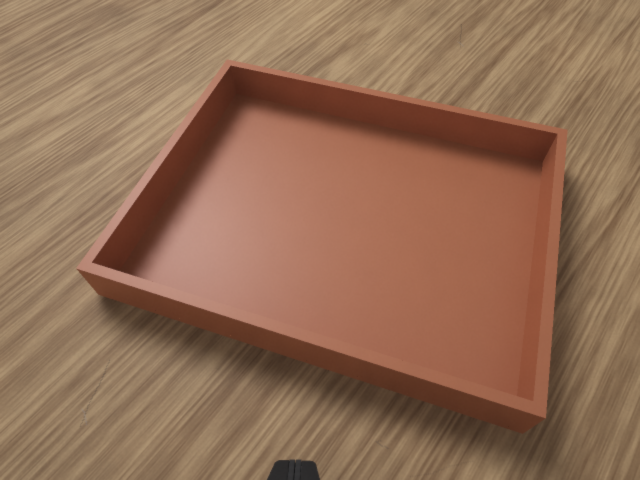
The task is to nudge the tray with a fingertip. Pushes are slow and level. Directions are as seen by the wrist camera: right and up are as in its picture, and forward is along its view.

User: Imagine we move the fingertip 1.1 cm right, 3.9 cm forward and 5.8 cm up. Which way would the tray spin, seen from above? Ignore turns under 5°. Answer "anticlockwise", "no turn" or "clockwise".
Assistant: no turn
